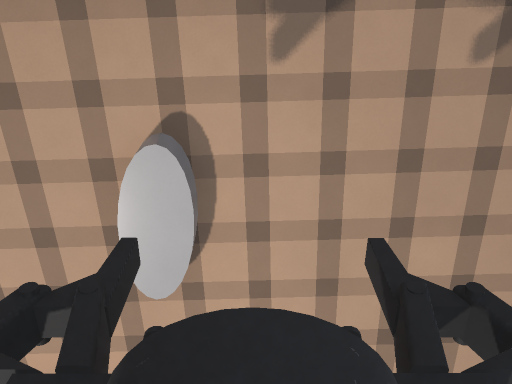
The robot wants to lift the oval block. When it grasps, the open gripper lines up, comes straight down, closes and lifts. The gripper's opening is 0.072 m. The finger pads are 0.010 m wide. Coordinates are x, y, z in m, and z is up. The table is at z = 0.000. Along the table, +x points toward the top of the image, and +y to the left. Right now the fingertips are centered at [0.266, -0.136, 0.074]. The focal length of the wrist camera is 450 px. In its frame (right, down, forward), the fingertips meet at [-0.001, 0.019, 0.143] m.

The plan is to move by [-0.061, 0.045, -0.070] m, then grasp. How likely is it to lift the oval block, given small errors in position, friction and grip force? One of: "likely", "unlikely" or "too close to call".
too close to call

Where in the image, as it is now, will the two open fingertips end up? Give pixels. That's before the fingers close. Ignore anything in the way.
[96, 276] and [236, 276]

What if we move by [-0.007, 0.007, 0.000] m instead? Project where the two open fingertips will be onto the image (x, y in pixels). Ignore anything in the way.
[120, 270] and [342, 270]

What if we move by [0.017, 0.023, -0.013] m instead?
[72, 185] and [293, 186]
